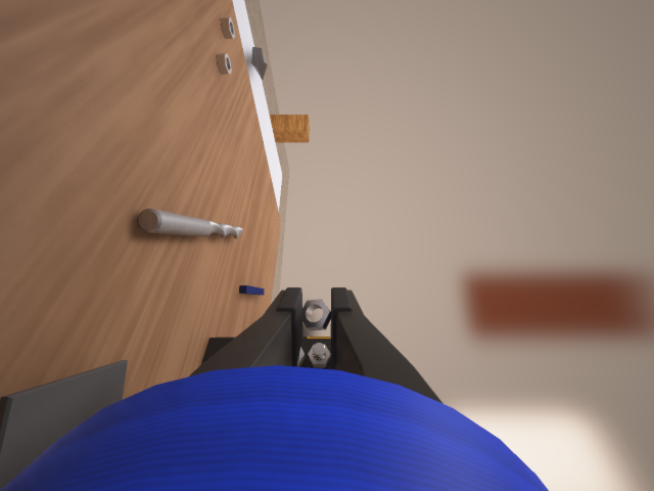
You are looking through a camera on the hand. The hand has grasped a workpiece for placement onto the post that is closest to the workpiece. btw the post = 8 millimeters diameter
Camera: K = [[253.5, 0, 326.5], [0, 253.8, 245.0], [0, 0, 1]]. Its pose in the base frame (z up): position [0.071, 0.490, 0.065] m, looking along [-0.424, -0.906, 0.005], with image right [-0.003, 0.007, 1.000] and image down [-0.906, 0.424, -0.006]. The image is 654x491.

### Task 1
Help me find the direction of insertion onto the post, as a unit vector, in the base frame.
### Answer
[-0.93, -0.37, 0.00]
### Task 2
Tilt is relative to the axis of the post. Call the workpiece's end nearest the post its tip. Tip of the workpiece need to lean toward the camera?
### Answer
Yes
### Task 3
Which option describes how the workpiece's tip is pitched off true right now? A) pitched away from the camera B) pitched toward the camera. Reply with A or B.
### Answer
A
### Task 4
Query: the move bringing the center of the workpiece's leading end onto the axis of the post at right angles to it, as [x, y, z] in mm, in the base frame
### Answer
[0.8, -2.1, -0.8]
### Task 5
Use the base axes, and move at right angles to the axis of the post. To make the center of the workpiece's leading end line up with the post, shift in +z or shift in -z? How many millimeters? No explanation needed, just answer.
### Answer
-z, 0.8 mm
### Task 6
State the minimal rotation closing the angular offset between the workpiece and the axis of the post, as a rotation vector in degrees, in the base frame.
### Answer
[6, -14, -12]
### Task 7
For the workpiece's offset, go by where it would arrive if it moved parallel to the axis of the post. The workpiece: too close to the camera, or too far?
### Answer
Too close
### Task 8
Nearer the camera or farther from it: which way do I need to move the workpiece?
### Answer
Farther from it.
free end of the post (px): [318, 348]
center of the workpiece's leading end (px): [318, 316]
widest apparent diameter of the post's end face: 13 px
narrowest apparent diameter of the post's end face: 12 px
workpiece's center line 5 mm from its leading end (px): [315, 314]
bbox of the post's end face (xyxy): [312, 342, 325, 354]
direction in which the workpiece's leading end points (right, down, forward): [0.26, 0.49, 0.83]
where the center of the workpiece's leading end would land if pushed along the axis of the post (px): [320, 352]
